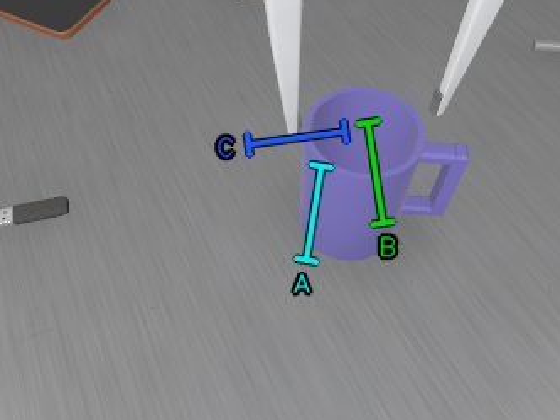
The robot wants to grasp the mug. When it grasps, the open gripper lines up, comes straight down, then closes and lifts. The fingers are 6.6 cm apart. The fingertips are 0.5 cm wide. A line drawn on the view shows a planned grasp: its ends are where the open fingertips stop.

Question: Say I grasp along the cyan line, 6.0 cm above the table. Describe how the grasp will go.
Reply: It's held firmly, and lifts cleanly.
